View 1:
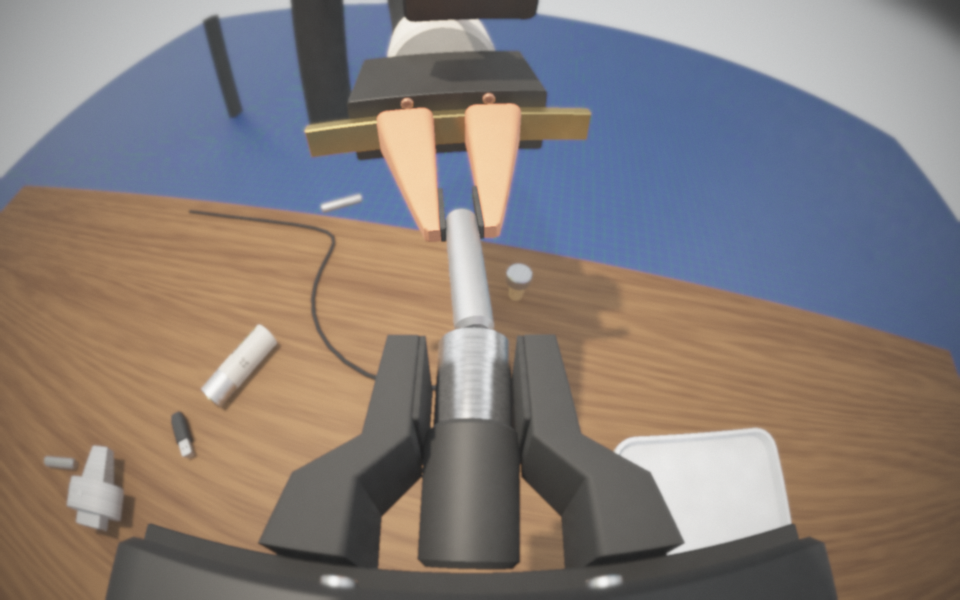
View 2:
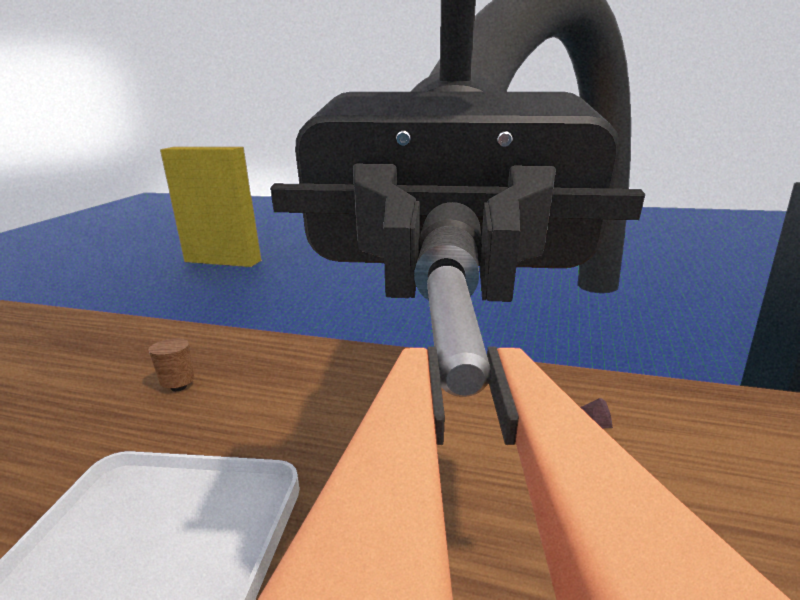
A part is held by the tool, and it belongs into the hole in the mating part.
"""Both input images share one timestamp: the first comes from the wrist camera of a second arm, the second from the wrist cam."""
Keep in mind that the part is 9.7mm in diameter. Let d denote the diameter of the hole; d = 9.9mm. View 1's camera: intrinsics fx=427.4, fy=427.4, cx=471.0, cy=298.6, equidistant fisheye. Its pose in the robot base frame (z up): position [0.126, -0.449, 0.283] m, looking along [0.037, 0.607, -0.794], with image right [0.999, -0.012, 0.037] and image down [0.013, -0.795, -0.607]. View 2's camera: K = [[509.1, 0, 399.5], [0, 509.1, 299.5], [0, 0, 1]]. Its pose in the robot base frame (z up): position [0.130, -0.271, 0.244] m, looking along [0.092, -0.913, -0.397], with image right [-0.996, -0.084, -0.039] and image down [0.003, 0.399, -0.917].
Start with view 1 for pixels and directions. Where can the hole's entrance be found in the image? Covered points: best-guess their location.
(474, 346)

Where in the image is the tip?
(474, 332)

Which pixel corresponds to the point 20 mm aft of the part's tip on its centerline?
(467, 272)

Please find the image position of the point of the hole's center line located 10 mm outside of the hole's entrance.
(475, 311)

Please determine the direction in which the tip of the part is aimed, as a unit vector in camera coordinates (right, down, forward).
[0.10, 0.76, -0.64]

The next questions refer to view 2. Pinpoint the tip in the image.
(445, 281)

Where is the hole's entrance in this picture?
(446, 276)

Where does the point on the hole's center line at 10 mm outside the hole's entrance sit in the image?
(444, 289)

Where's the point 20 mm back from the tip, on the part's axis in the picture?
(453, 318)

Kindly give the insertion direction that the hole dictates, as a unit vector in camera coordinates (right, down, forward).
[0.12, -0.37, 0.92]

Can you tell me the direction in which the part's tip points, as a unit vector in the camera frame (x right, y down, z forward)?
[0.00, -0.44, 0.90]

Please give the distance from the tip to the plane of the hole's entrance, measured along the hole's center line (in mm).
4

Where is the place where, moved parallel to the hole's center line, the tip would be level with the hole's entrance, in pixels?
(446, 276)

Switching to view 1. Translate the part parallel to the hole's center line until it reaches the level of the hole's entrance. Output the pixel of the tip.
(474, 346)

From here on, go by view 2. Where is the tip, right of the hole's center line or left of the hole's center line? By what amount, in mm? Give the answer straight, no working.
0 mm

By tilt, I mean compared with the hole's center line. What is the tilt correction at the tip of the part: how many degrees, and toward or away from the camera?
3.9° away from the camera

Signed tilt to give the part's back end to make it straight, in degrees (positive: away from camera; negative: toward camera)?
-3.9°

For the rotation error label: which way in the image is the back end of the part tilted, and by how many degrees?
Right, 7.2°
